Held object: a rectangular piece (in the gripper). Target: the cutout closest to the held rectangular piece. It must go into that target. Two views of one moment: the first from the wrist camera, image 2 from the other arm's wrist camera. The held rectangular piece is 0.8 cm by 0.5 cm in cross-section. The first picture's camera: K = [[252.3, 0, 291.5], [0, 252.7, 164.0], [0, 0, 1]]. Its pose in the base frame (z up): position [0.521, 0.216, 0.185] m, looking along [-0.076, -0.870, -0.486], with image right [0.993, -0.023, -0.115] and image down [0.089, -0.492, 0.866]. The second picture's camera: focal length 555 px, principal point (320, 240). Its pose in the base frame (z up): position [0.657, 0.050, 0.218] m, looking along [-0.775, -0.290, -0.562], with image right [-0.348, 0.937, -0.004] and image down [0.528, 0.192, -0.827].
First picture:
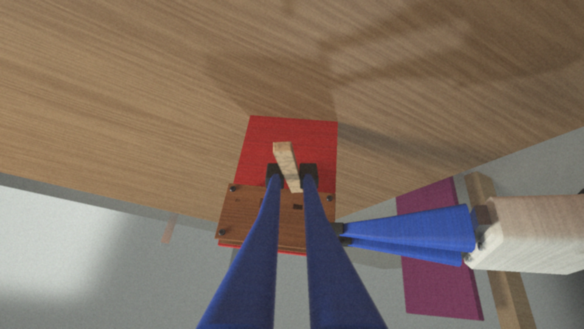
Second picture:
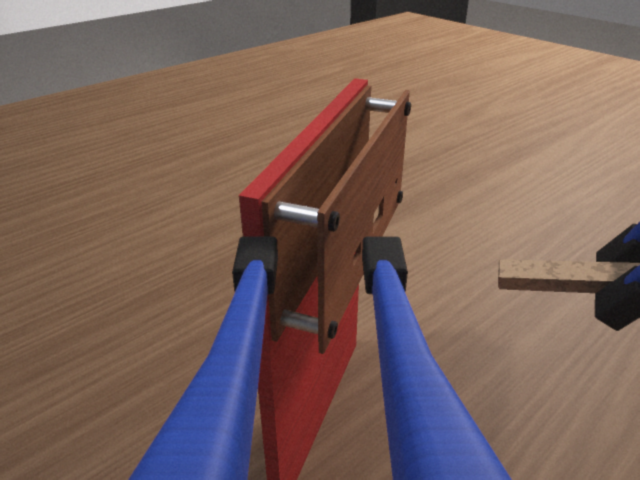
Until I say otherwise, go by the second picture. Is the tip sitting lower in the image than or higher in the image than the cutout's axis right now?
higher
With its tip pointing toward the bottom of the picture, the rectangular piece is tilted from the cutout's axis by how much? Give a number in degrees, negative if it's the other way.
10
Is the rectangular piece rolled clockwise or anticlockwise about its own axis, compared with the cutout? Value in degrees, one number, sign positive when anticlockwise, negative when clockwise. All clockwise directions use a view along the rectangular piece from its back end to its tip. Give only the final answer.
7
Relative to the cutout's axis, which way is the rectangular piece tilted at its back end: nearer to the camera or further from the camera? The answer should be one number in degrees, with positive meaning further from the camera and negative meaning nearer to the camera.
-2
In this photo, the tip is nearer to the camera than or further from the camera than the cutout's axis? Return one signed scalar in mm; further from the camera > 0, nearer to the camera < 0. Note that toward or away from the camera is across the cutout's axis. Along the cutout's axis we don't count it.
-2
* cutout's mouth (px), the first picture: (297, 206)
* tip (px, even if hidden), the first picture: (297, 189)
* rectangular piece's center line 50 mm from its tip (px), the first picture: (288, 164)
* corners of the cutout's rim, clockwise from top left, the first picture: (293, 203), (302, 204), (302, 210), (292, 209)
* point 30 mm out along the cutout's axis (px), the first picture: (297, 192)
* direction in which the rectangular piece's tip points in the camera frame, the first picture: [0.11, 0.35, 0.93]
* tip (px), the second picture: (498, 274)
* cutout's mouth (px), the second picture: (357, 254)
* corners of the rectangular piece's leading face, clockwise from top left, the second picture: (498, 261), (498, 271), (497, 287), (497, 277)
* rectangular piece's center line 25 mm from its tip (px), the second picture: (589, 277)
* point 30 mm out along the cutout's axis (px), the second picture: (448, 273)
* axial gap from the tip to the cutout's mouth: 45 mm
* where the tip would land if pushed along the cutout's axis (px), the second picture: (357, 245)
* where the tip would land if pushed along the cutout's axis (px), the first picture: (297, 210)
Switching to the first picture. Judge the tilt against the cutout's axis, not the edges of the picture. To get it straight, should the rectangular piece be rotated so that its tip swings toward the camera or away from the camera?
Toward the camera
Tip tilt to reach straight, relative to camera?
9° toward the camera.
